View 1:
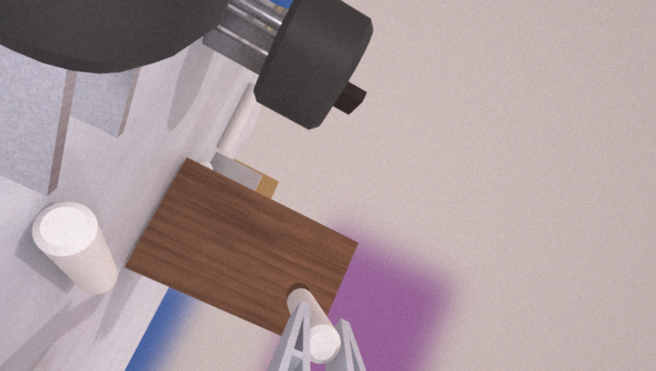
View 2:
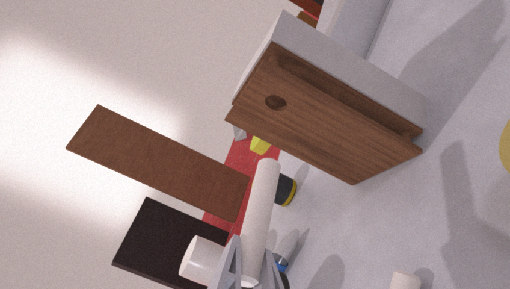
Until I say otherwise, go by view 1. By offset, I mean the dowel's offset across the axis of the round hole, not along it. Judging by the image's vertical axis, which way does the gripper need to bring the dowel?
Down

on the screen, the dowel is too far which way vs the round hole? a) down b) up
b

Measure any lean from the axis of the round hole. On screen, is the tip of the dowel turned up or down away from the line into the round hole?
up

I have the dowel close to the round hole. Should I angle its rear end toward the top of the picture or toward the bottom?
Top

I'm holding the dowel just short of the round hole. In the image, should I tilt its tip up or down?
Down

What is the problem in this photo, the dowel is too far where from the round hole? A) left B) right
A

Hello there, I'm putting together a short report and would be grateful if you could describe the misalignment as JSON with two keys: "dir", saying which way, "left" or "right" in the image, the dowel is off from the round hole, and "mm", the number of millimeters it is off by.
{"dir": "left", "mm": 6}

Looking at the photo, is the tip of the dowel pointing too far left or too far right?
It's pointing too far right.

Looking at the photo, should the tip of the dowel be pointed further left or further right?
It should be pointed further left.

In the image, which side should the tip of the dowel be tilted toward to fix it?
Left
